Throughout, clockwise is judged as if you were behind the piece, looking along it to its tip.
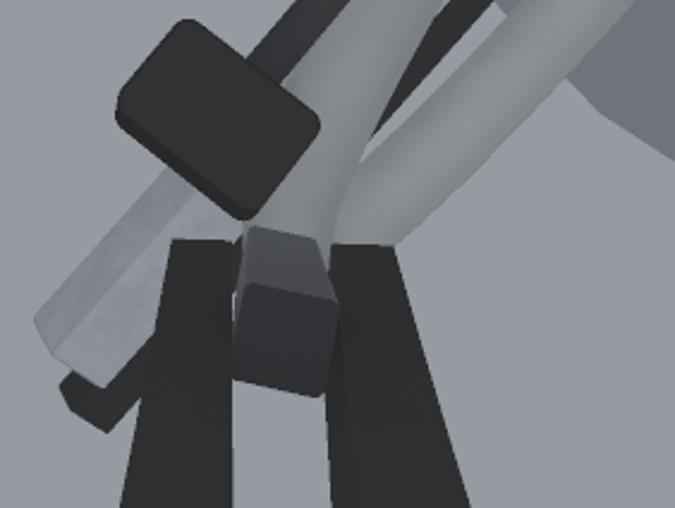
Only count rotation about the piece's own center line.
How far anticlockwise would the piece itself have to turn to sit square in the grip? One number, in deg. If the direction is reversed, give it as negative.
10

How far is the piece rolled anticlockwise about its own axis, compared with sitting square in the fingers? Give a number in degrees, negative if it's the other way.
-10
